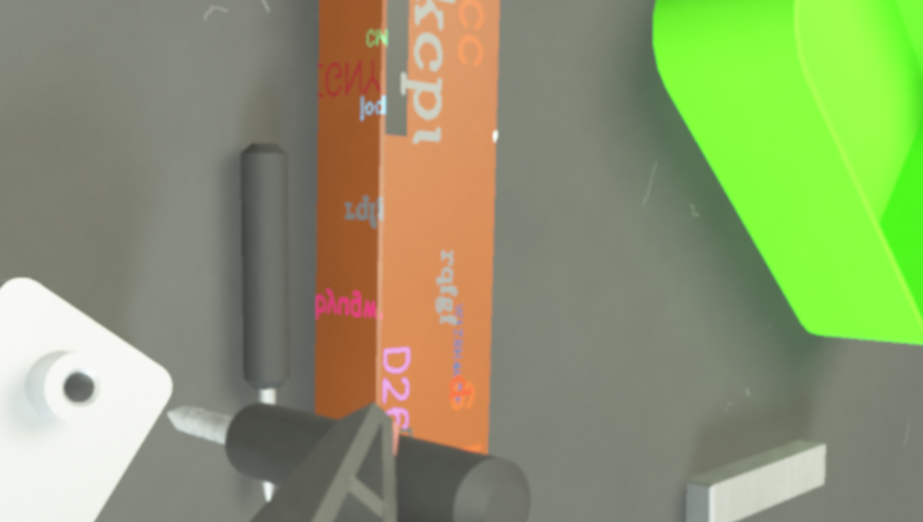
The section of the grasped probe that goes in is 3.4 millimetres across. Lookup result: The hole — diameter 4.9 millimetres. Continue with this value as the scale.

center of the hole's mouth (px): (81, 387)
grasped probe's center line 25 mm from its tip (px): (255, 438)
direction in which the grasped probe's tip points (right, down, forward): [-0.66, -0.08, 0.74]
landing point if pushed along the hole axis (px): (79, 400)
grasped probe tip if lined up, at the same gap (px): (171, 398)
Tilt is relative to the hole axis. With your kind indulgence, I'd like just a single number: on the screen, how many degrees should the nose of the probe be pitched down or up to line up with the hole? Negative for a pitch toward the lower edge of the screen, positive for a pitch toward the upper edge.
-3°
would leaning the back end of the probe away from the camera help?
yes
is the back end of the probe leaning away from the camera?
no
